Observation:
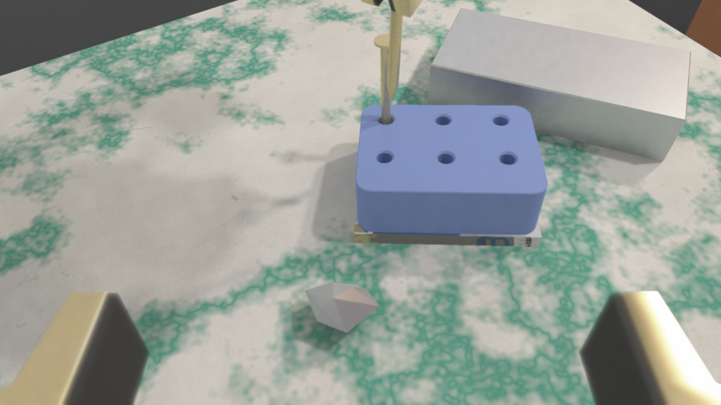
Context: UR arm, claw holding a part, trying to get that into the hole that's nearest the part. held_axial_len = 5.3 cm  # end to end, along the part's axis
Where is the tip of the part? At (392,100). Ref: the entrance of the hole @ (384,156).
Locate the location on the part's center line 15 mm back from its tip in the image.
(394,59)
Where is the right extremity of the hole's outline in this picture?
(392,156)
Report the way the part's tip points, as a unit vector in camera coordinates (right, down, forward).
[-0.01, 0.73, 0.68]
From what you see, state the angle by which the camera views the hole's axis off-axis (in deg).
49
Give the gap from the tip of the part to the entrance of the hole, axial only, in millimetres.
26
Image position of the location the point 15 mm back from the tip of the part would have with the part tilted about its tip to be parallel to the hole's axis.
(392,61)
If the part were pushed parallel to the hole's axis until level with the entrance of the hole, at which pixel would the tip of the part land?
(391,157)
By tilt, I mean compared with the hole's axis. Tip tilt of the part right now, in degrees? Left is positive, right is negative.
+2°
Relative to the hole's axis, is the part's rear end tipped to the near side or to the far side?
far side
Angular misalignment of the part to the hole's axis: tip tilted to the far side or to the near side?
near side
